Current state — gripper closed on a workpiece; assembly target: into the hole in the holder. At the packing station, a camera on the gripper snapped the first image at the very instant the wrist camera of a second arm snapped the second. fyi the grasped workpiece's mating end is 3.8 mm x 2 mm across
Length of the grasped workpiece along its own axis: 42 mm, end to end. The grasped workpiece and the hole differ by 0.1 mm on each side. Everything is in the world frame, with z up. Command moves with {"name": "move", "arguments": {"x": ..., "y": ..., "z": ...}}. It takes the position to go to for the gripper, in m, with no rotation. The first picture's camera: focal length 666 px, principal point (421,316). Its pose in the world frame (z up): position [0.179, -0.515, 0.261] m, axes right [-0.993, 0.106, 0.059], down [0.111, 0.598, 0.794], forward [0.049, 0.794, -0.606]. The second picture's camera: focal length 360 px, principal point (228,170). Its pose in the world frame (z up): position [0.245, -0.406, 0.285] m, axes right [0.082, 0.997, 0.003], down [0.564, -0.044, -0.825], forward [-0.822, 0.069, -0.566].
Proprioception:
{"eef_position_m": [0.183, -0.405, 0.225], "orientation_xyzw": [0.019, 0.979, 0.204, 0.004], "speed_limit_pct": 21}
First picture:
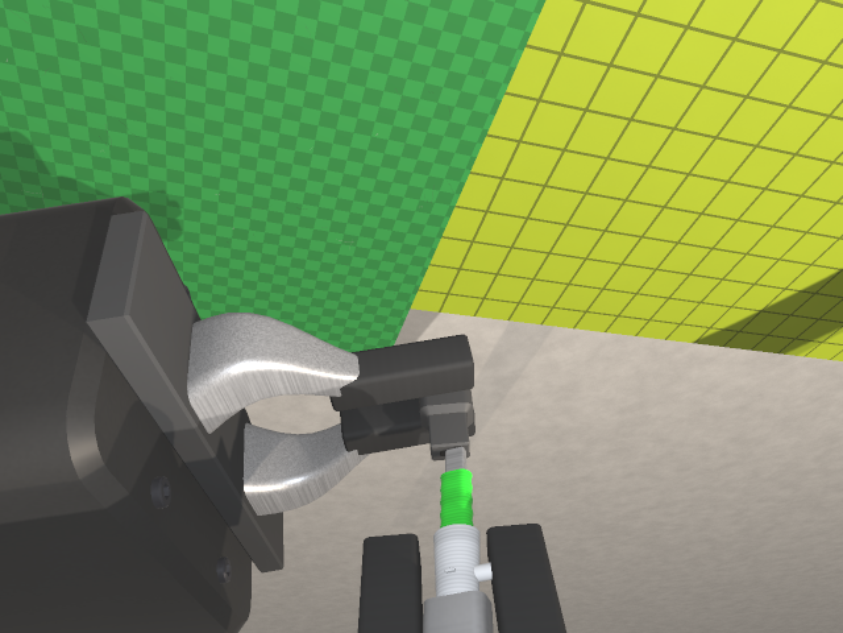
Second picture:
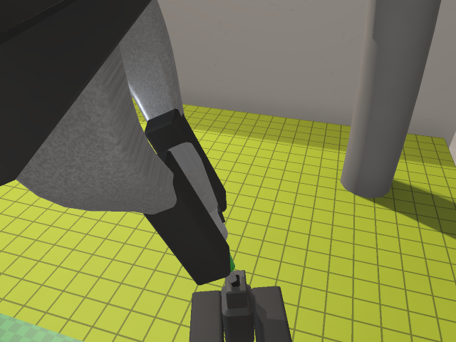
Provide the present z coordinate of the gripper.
0.225
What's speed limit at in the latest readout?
21%
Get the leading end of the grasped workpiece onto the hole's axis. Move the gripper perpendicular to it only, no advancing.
{"name": "move", "arguments": {"x": 0.184, "y": -0.404, "z": 0.225}}
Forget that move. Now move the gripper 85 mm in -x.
{"name": "move", "arguments": {"x": 0.098, "y": -0.405, "z": 0.225}}
